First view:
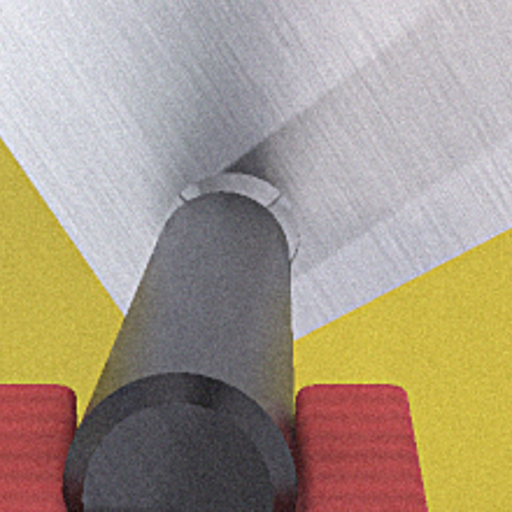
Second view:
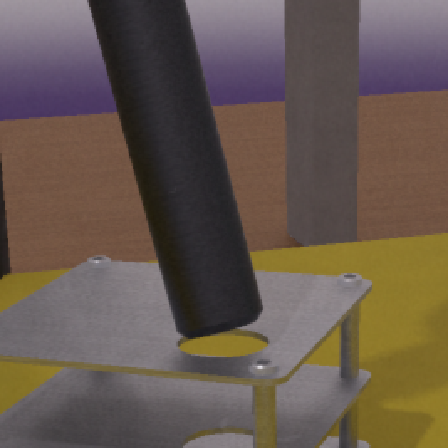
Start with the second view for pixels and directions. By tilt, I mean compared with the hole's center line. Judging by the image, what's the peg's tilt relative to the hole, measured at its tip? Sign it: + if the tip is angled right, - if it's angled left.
13°
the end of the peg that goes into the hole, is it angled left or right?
right
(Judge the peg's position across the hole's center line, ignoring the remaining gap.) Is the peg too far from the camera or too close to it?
Too close to the camera, by 1.9 mm.
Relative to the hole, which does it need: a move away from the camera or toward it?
away
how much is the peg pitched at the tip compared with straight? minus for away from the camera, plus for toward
+13°
